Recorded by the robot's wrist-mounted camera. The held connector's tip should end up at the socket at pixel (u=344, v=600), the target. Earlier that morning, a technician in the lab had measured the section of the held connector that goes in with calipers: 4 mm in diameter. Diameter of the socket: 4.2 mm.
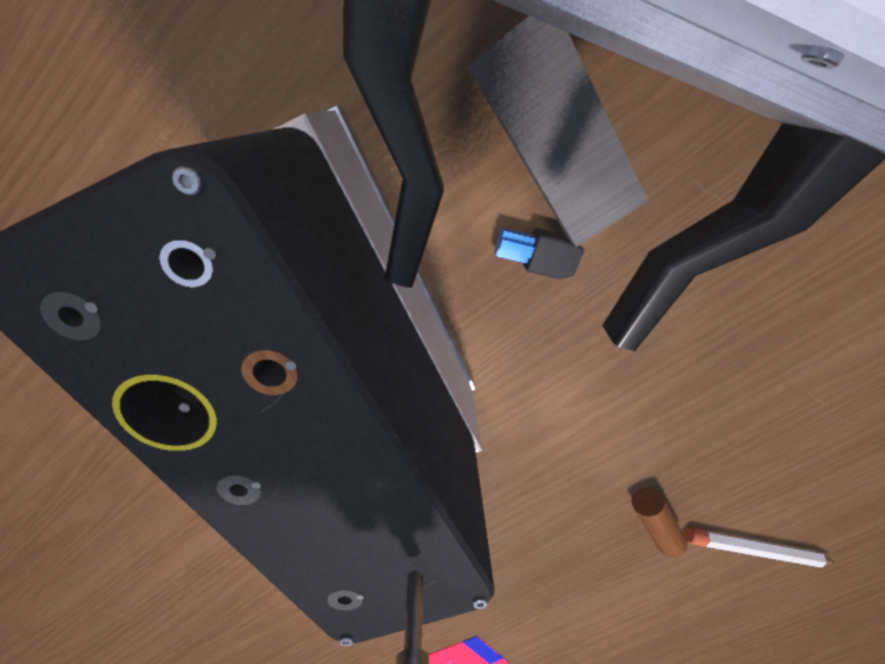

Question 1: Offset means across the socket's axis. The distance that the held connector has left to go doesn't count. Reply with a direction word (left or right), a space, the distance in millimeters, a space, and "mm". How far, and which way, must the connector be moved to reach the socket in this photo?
left 18.1 mm

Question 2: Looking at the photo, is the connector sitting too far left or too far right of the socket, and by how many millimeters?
Too far right, 18.1 mm

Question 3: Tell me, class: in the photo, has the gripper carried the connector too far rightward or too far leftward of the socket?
It has carried it too far rightward.

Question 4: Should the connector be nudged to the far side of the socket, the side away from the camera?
Yes

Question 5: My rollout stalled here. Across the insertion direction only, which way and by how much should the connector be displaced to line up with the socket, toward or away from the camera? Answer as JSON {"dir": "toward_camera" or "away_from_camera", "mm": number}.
{"dir": "away_from_camera", "mm": 20.6}

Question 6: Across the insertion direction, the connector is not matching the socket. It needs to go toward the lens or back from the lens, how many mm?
Back from the lens, 20.6 mm.
